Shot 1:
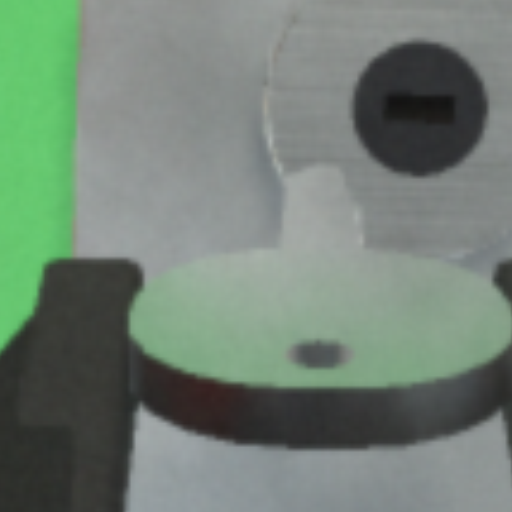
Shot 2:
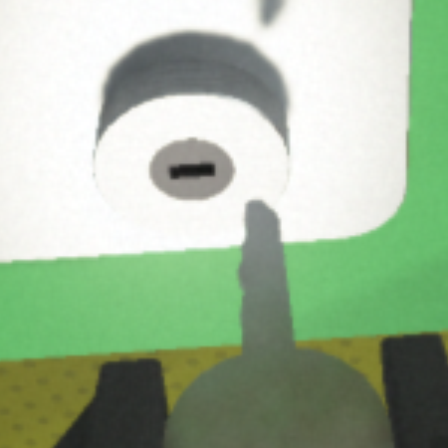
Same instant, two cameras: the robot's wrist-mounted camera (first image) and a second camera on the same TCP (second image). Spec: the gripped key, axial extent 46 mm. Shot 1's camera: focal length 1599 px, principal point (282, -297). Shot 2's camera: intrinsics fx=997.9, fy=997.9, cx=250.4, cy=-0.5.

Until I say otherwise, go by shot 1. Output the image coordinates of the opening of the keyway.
(419, 108)
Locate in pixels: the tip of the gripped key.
(325, 179)
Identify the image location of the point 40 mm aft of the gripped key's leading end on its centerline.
(319, 376)
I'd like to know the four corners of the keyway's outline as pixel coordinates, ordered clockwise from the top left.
(384, 93), (455, 95), (454, 124), (383, 121)
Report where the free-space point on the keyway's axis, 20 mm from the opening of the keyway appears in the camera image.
(442, 181)
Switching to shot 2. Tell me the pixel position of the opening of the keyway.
(192, 170)
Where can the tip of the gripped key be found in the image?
(254, 205)
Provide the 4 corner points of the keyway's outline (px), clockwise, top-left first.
(168, 165), (214, 162), (215, 175), (170, 178)
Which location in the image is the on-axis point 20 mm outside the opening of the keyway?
(188, 285)
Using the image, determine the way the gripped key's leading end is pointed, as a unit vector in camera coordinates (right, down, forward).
[-0.07, -0.59, 0.81]
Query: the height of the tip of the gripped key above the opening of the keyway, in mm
11 mm
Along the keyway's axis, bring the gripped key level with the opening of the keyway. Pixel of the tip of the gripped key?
(252, 148)
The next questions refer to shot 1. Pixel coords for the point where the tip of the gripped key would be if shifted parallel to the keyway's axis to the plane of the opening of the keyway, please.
(322, 141)
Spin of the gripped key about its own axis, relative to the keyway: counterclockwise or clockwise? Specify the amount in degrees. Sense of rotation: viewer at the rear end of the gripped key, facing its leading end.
counterclockwise, 2°
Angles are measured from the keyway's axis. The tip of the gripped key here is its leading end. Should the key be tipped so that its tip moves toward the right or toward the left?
Its tip should move toward the left.
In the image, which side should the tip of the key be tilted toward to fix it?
Left
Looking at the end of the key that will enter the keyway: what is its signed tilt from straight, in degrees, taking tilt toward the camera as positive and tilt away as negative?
-3°
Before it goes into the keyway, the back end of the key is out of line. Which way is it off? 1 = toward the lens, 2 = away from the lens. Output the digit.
1
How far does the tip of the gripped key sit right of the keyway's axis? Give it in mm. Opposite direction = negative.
-9
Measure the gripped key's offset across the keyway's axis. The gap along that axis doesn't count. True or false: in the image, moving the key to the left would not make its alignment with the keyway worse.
False
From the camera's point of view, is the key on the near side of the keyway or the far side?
The far side.
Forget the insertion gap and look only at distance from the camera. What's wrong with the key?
Too far from the camera.
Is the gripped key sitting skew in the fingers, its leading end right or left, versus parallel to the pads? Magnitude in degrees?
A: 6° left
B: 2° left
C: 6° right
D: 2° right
D
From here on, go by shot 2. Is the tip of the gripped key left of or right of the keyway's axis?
right
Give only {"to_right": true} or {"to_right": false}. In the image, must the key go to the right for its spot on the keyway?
{"to_right": false}
